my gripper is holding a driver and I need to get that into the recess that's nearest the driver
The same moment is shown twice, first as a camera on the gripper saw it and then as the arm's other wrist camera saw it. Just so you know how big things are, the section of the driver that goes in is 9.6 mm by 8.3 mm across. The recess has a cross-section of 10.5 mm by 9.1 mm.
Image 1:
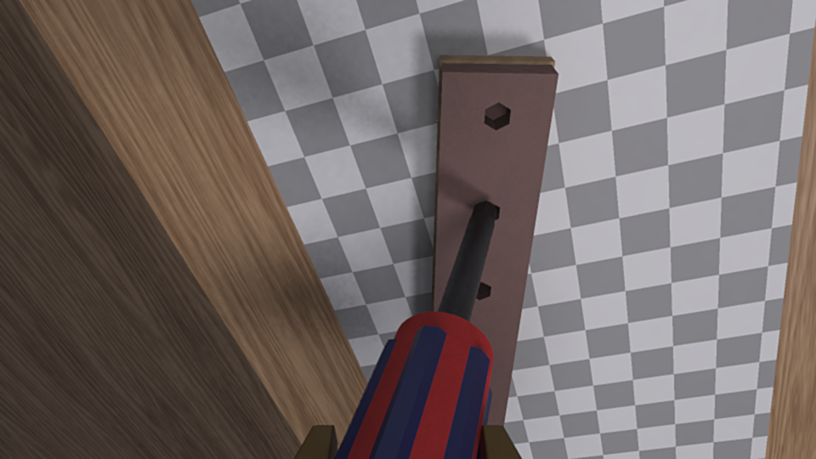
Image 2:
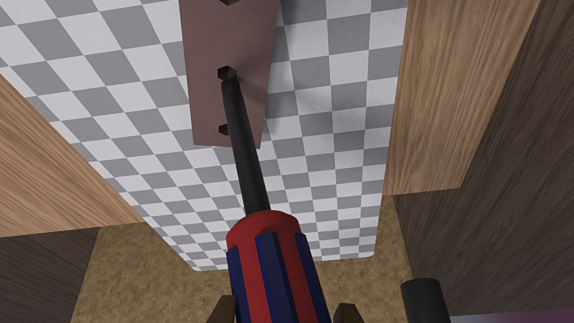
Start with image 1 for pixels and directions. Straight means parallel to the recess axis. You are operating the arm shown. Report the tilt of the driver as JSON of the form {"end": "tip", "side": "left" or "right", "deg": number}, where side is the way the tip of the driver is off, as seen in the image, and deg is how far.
{"end": "tip", "side": "right", "deg": 12}

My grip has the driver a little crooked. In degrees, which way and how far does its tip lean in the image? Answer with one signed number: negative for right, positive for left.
-12°

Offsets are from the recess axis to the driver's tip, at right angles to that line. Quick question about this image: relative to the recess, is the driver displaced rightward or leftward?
It's displaced leftward.

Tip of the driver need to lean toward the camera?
Yes

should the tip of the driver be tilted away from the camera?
no

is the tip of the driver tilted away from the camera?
yes

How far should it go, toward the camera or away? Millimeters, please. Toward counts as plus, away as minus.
-3.4 mm
